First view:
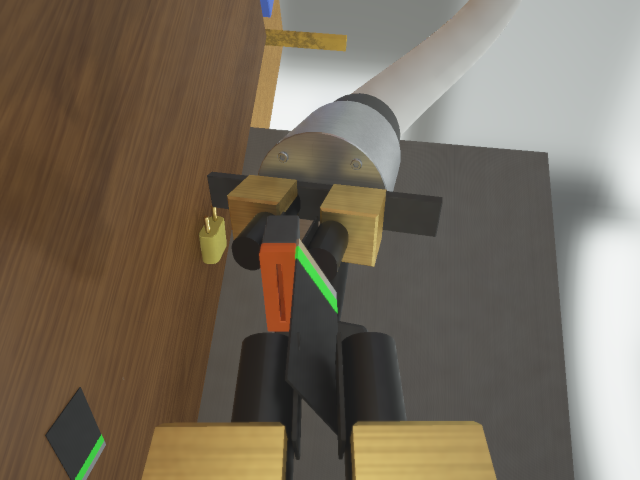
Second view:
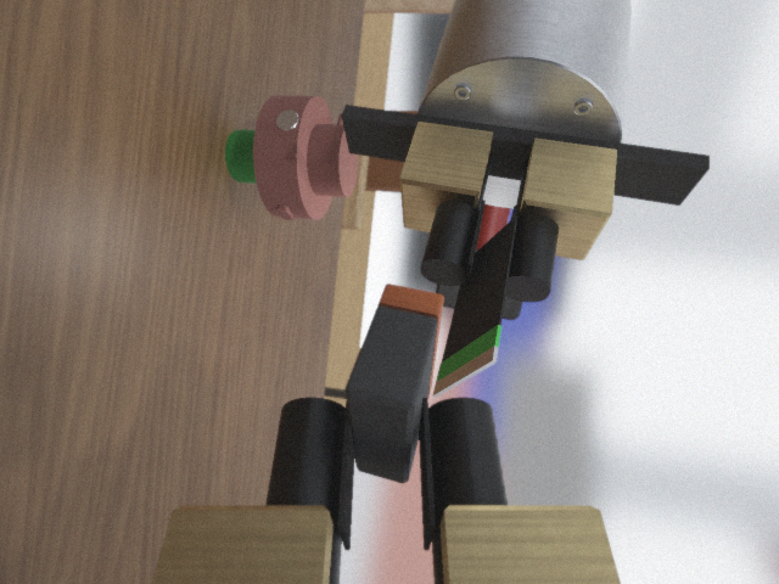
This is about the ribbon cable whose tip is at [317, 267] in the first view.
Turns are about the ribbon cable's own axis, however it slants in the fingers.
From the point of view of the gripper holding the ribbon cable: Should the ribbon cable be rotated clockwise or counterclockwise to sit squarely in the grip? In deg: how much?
29° clockwise
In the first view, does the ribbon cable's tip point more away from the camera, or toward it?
Away
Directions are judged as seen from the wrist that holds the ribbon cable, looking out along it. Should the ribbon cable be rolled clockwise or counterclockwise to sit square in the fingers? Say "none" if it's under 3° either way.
Clockwise
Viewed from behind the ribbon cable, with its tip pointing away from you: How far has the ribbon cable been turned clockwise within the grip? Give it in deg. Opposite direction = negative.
-29
